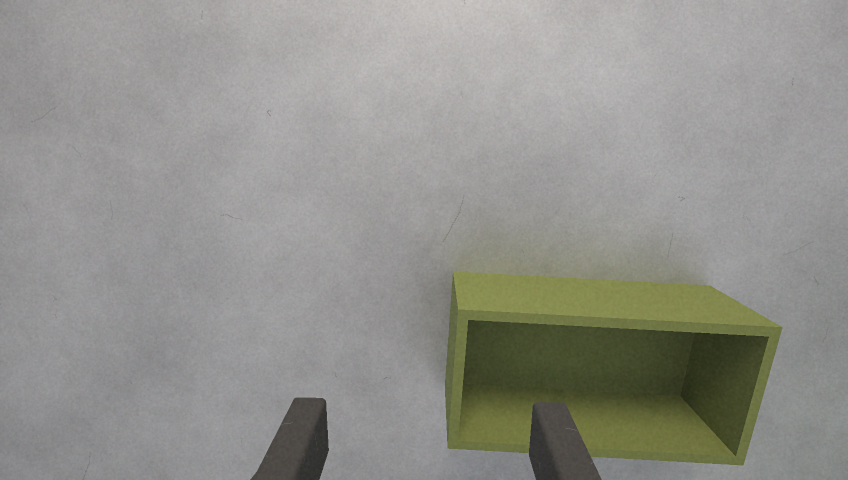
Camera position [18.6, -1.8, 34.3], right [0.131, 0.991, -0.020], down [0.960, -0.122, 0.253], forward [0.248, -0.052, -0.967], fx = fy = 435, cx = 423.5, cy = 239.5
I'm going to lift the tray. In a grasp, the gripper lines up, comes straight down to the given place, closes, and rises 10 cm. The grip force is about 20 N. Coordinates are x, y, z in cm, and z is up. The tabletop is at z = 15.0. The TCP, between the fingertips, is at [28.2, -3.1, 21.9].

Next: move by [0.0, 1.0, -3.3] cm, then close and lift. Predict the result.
It's held firmly, and lifts cleanly.

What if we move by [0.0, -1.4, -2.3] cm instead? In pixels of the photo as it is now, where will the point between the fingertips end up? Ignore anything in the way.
[392, 390]

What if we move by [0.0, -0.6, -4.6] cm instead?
[415, 358]

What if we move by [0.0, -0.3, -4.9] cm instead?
[422, 353]

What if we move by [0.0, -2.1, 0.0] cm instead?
[366, 434]

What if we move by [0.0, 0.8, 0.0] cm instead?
[451, 425]

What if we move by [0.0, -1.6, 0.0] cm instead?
[380, 432]

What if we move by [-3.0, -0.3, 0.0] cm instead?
[406, 346]

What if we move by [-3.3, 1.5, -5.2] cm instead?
[454, 276]
